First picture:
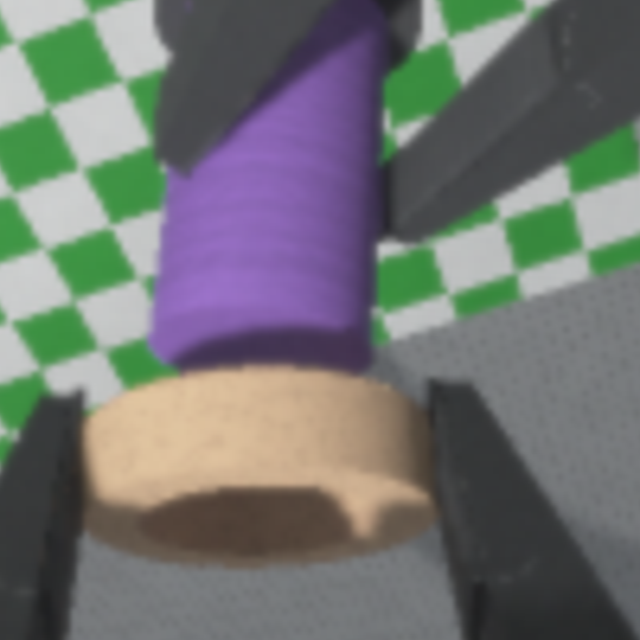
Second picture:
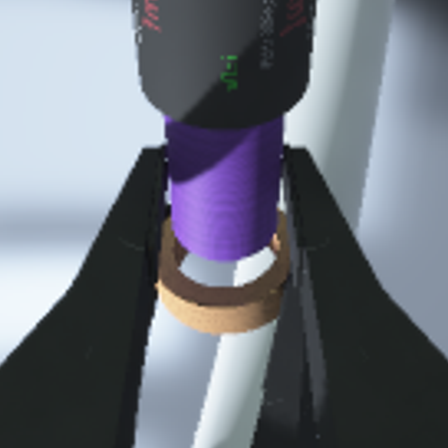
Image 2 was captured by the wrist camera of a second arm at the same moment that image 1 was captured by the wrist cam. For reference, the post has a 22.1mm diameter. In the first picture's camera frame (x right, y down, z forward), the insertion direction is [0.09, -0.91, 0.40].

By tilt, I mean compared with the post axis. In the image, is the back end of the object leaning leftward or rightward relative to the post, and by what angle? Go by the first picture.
Rightward, 6°

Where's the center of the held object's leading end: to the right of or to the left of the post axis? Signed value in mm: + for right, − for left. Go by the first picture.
0.2

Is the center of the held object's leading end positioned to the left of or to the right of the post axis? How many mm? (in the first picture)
0.2 mm right
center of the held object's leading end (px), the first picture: (256,432)
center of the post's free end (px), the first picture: (260,351)
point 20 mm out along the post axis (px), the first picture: (244,550)
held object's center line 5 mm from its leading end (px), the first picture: (257,482)
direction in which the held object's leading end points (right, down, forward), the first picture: [-0.01, -0.91, 0.42]
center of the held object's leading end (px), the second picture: (225,245)
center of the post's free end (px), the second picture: (224,218)
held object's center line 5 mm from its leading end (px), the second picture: (227,261)
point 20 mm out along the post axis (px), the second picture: (225,276)
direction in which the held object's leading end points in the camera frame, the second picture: [-0.10, -0.79, -0.60]
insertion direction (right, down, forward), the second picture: [-0.03, -0.75, -0.66]
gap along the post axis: 8.5 mm
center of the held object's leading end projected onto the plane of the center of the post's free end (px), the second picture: (225,219)
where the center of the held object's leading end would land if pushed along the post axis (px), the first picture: (262,350)
